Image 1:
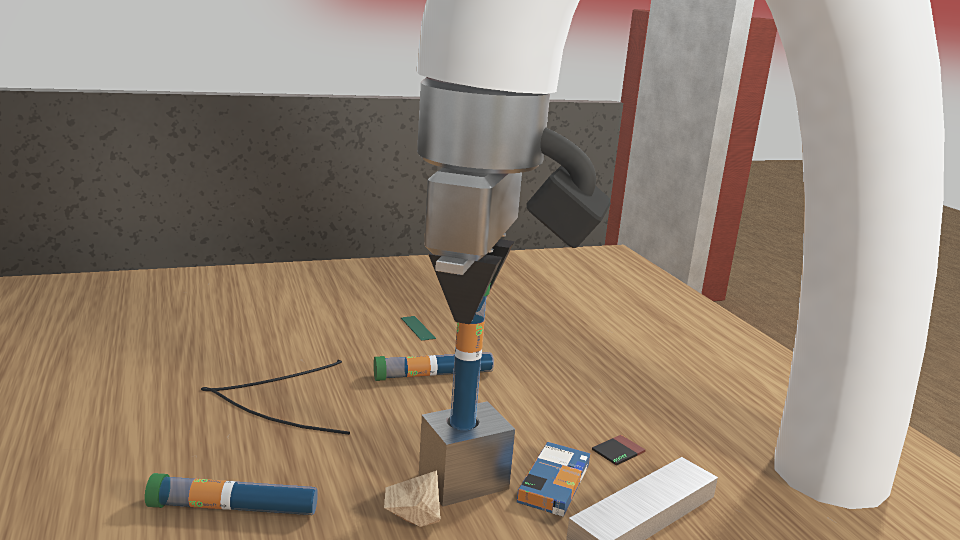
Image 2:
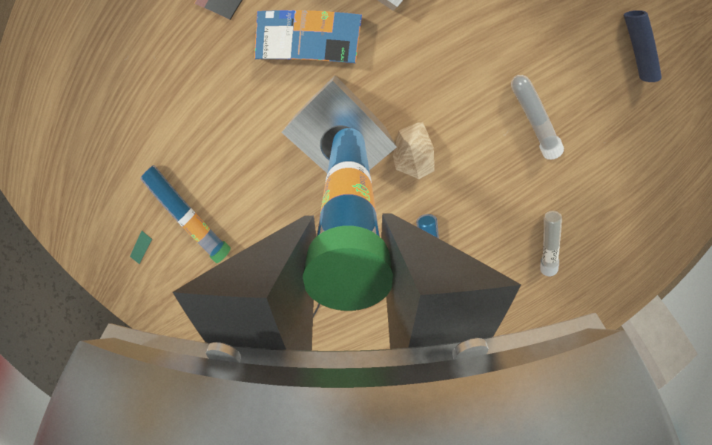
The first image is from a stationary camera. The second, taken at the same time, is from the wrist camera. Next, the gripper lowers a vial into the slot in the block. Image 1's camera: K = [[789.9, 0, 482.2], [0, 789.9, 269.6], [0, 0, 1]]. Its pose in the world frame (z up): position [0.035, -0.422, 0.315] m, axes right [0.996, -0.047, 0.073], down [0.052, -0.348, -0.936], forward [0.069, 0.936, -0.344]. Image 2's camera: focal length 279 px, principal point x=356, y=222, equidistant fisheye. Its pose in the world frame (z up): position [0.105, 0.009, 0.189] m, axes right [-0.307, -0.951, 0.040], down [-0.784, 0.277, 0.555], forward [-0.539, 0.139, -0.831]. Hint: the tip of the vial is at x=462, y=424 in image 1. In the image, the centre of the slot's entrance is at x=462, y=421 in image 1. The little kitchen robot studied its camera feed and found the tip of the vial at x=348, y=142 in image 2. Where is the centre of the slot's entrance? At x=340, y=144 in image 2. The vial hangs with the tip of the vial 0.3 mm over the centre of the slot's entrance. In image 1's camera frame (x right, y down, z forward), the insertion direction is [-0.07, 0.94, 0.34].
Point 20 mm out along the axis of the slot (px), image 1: x=464, y=393
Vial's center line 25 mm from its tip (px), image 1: x=465, y=389
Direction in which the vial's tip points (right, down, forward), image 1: [-0.08, 0.94, 0.33]
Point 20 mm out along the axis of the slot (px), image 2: x=339, y=157
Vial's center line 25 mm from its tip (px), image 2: x=348, y=159
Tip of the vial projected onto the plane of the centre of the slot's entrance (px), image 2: x=348, y=142
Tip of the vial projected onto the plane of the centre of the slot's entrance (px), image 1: x=462, y=424

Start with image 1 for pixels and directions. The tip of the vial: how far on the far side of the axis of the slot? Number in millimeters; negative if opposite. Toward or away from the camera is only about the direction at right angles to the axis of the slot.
-4.7

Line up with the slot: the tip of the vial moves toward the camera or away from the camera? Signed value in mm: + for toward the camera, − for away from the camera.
-4.7

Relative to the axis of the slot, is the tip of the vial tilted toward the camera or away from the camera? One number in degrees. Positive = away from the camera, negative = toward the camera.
-1.1
